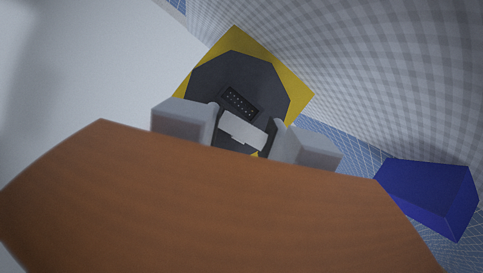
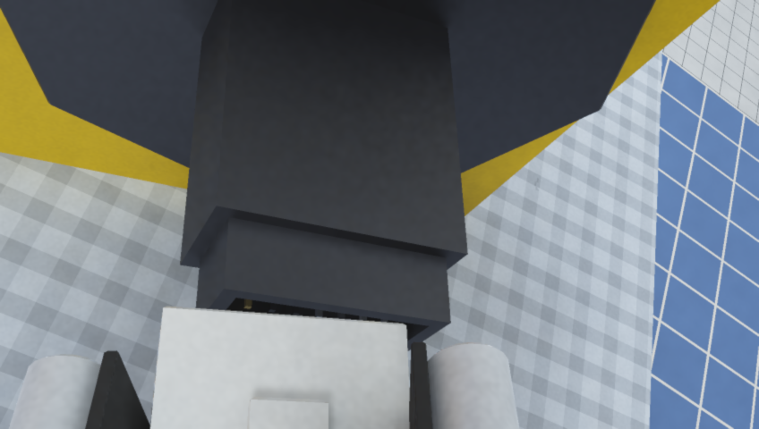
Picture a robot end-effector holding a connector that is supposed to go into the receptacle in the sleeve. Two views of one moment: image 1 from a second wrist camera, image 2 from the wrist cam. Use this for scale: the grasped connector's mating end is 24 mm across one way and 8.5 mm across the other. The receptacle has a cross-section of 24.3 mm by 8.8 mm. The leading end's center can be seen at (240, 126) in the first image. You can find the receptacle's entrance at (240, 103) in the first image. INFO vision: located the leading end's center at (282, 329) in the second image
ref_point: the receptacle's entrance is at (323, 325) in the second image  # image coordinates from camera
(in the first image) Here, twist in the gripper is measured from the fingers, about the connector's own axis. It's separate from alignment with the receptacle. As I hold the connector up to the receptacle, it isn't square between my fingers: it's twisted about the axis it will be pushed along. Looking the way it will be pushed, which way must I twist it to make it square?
Counterclockwise

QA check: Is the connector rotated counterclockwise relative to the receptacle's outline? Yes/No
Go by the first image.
Yes

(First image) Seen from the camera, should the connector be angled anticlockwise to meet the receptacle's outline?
No

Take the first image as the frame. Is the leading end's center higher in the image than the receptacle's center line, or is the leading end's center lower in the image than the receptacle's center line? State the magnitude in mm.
lower, 13.7 mm
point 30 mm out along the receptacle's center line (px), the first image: (244, 102)
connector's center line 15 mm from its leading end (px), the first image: (242, 130)
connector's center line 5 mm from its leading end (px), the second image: (280, 376)
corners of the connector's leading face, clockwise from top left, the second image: (163, 304), (406, 322), (383, 349), (159, 335)
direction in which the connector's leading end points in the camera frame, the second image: [-0.03, -0.88, 0.47]
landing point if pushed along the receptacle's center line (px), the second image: (283, 281)
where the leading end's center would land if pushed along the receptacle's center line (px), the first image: (240, 125)
